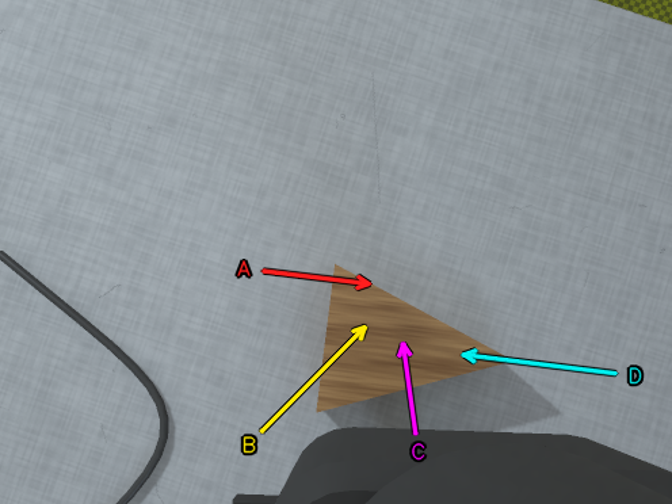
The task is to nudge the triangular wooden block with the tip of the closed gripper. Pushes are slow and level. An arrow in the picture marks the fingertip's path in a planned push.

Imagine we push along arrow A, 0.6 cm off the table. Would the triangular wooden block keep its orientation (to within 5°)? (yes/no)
no
